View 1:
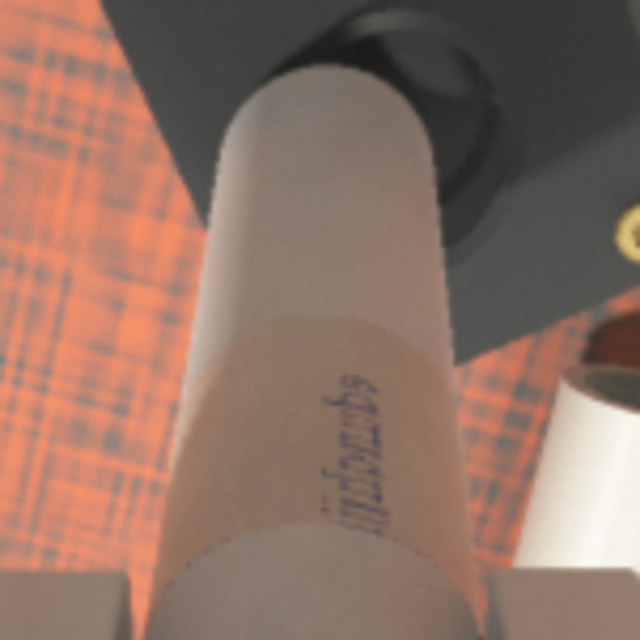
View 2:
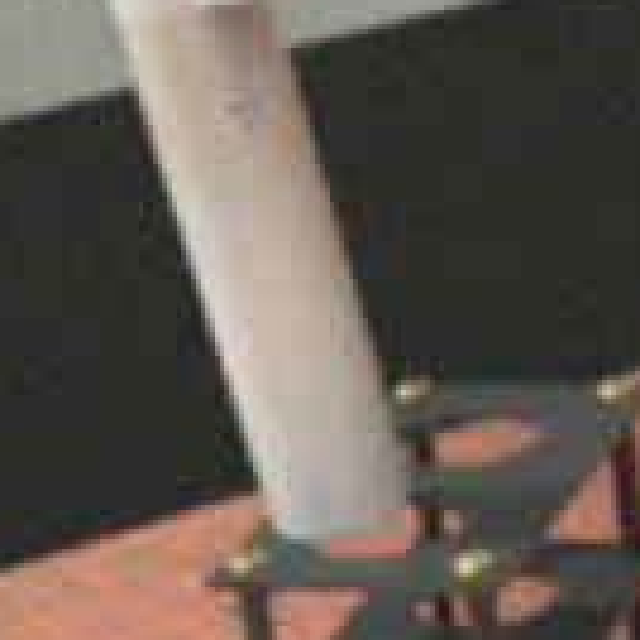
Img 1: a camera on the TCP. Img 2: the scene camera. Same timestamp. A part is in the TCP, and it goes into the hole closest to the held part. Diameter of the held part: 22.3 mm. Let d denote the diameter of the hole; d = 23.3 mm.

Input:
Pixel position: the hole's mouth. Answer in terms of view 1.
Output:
(395, 152)
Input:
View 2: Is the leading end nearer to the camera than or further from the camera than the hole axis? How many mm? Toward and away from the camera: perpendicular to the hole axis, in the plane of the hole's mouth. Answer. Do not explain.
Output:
4.2 mm further
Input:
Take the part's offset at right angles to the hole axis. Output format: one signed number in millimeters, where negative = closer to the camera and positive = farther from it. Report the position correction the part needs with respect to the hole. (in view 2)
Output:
-4.2
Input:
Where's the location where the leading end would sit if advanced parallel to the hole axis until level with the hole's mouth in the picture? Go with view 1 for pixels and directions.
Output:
(325, 170)
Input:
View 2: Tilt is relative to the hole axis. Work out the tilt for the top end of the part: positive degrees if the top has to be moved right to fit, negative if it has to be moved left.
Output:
+8°
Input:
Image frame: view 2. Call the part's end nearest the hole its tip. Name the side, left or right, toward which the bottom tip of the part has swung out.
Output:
right
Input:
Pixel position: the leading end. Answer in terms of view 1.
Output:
(325, 173)
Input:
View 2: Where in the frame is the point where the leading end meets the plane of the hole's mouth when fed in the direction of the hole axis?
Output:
(345, 520)
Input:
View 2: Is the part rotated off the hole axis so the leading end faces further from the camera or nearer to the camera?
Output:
Further
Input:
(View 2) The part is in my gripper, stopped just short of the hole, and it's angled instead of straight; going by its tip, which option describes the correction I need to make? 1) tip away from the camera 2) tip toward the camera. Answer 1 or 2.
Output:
2
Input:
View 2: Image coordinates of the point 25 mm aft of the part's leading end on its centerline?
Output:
(301, 369)
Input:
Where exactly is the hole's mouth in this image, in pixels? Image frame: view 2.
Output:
(385, 524)
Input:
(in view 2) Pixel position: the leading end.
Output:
(343, 509)
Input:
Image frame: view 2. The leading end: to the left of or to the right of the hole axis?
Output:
Left
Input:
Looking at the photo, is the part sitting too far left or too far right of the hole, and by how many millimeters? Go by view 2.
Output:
Too far left, 6.3 mm
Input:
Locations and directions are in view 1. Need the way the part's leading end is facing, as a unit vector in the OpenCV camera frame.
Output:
[0.04, -0.64, 0.77]
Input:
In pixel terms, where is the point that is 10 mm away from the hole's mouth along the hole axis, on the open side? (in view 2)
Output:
(377, 464)
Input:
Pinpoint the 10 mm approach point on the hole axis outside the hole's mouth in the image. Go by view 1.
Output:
(400, 170)
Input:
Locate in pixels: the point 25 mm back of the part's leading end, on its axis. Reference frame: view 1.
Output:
(322, 273)
